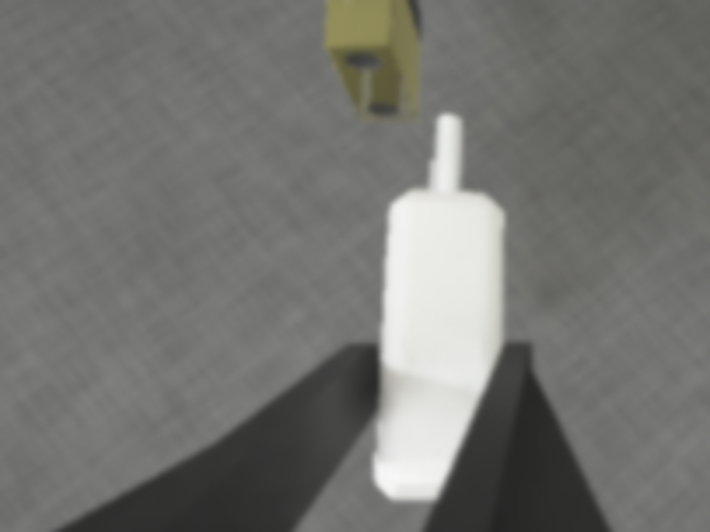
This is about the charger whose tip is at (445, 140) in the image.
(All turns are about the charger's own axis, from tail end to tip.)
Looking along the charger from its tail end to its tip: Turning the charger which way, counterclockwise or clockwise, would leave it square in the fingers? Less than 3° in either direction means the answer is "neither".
counterclockwise
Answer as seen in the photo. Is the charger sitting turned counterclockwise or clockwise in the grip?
clockwise
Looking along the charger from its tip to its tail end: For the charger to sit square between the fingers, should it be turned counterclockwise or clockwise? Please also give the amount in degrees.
clockwise, 12°
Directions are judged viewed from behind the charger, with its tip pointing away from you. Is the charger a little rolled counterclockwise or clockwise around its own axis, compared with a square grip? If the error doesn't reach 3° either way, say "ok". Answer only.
clockwise
